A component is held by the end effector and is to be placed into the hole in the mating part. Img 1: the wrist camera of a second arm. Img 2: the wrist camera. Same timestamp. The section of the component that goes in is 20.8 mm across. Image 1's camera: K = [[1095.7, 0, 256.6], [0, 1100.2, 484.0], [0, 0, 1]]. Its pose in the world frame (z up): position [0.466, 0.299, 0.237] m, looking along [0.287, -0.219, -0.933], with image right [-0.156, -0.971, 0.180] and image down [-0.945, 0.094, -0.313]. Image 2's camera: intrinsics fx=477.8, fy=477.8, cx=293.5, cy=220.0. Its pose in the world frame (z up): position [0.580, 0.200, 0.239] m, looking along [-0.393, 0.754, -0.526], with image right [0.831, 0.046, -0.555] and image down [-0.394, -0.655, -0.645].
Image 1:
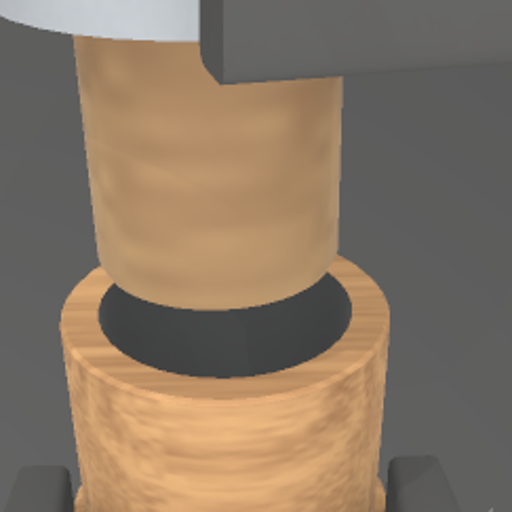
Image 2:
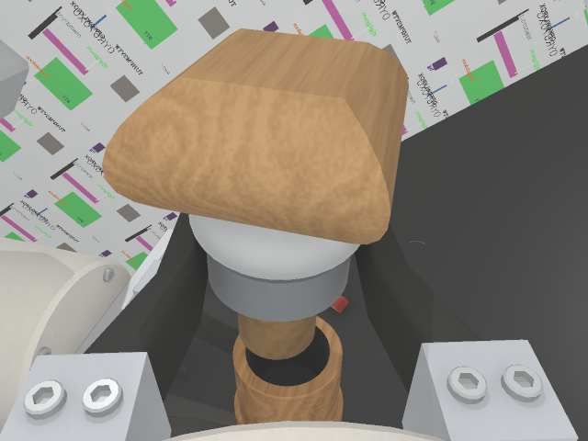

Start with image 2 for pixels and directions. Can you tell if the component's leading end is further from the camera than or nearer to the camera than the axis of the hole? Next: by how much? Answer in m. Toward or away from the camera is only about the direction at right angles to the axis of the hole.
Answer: further, 0.0013 m
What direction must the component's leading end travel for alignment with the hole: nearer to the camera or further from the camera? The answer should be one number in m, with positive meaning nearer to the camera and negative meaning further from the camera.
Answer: 0.0013
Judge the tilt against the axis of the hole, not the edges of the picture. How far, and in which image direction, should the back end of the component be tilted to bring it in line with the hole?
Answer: 3° to the left
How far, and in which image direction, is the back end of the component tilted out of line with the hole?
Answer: 3° to the right
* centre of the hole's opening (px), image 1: (225, 306)
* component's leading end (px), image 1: (218, 255)
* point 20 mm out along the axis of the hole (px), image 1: (219, 92)
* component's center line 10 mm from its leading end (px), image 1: (213, 142)
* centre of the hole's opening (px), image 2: (287, 349)
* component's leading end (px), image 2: (276, 329)
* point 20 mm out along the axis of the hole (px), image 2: (286, 299)
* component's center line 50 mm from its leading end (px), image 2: (281, 172)
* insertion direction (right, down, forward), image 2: [0.01, 0.80, 0.60]
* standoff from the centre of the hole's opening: 0.0069 m
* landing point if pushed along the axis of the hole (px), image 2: (277, 345)
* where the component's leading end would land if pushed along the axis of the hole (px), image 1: (220, 324)
